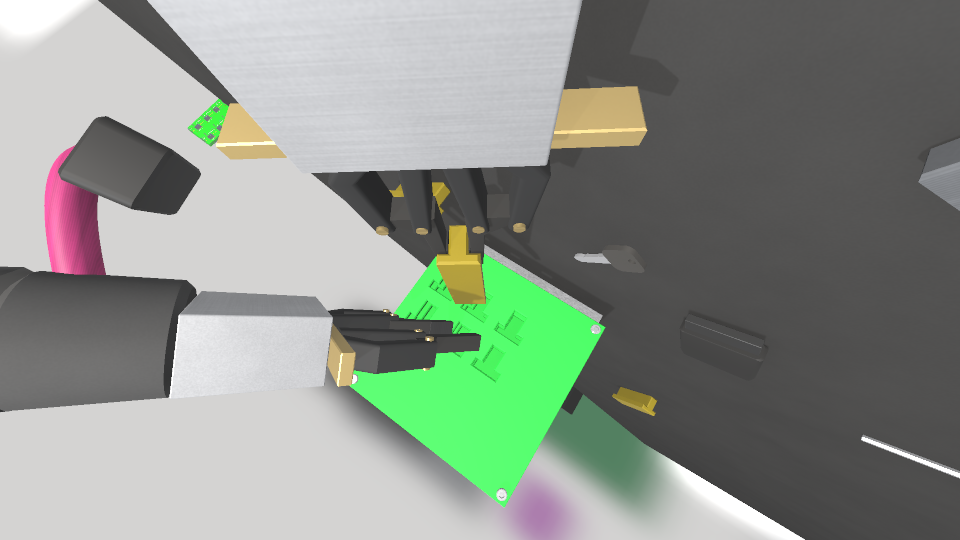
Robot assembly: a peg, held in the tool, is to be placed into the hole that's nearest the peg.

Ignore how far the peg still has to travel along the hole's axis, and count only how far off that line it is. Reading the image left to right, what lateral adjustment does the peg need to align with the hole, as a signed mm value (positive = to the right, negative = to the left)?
+4.1 mm
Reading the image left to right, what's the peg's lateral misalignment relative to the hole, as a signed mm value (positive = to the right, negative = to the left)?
-4.1 mm
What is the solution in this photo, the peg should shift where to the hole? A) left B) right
B
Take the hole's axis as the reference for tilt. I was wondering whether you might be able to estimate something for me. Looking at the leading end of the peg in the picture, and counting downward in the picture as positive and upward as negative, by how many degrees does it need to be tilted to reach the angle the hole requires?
-2.4°
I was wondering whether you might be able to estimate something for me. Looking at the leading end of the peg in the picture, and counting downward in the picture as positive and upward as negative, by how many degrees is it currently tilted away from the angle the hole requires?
+2.4°
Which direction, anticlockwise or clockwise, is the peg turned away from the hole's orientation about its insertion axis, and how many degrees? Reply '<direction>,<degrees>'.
anticlockwise,33.9
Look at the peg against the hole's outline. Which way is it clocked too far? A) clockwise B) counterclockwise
B
